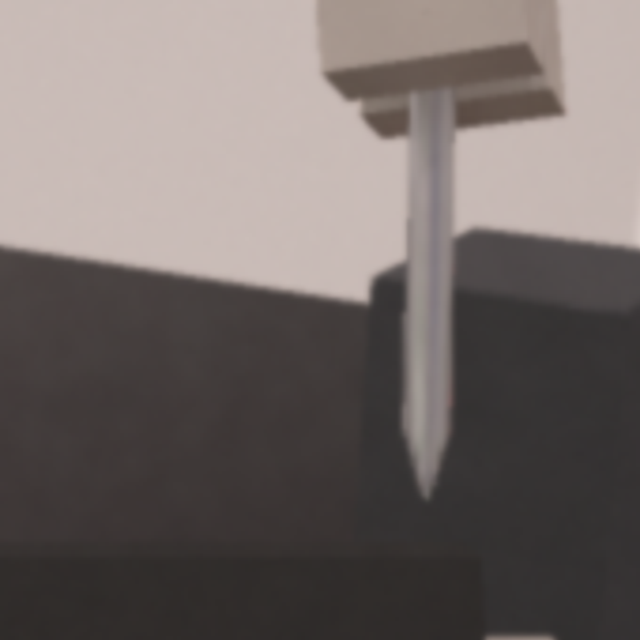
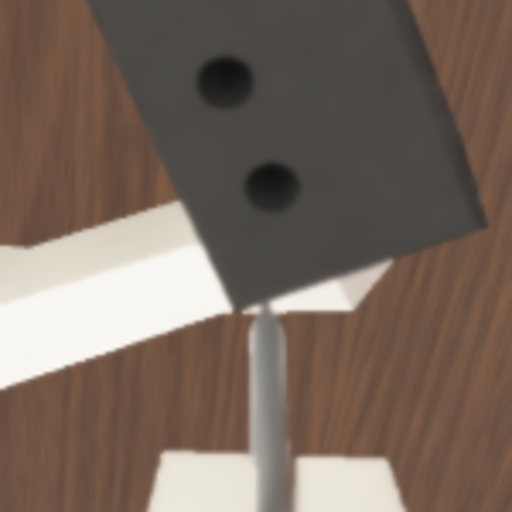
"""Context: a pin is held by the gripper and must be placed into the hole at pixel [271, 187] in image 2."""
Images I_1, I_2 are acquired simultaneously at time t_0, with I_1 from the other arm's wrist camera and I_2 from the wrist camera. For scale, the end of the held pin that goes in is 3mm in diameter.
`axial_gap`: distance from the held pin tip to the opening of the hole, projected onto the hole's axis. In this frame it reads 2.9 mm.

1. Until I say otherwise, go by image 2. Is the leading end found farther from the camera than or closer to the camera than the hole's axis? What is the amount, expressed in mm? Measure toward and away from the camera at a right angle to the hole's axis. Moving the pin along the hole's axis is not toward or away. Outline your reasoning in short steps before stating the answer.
Image 2: leading end at [266, 302], hole at [271, 187]
Image 1: leading end at [425, 498], hole at [277, 549]
Let g be the gap along the axis, d the offset away from image 2's camera, and s the offset to the right in image 2
s ≈ -0.9 mm
In image 2 it looks 10.1 mm out along the axis: 0.47 g + 0.88 d + 0.01 s = 10.1
In image 1 it looks 3.1 mm out along the axis: 1.0 g + 0.01 d - 0.05 s = 3.1
Solving: g = 3.0 mm, d = 9.9 mm
Answer: farther, 9.9 mm
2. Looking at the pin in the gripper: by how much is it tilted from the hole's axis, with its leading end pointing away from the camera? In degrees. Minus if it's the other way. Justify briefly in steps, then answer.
Leading end at [266, 302]
20 mm back along its center line: [270, 457]
If it were straight, that would be at [271, 443]
The difference has a component of 14.4 px farther from the camera
At about 10.72 px/mm, that's 14.4 / 10.72 = 1.3 mm
Its tail end leans asin(1.3 / 20) = 4° that way, so its leading end points closer to the camera
Answer: -4
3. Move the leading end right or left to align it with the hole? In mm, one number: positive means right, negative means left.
0.9
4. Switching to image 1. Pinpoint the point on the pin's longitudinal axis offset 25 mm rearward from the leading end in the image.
[432, 118]
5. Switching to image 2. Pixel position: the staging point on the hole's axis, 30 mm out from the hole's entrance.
[281, 389]
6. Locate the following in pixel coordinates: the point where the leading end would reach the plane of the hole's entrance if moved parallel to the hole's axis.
[265, 285]
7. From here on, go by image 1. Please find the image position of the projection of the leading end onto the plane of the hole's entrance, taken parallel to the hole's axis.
[427, 545]
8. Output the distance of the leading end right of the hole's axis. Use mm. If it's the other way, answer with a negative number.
9.5
